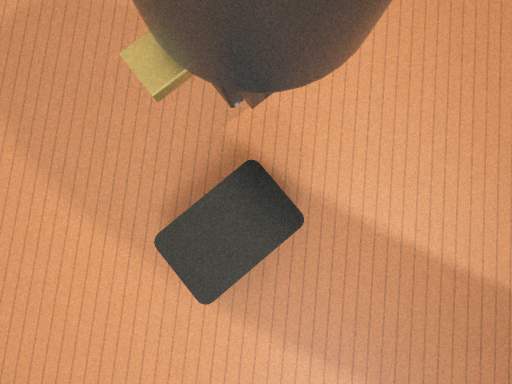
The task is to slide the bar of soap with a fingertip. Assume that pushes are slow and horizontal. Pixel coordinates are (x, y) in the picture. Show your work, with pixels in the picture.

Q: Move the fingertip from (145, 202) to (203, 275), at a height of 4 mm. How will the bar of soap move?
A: Center of mass: (231, 229)
Looking along the push, its line passes 33 mm right of the center of mass.
Pushing on the right turns it counterclockwise.
Answer: It slides, and turns counterclockwise by about 45° (seen from above).
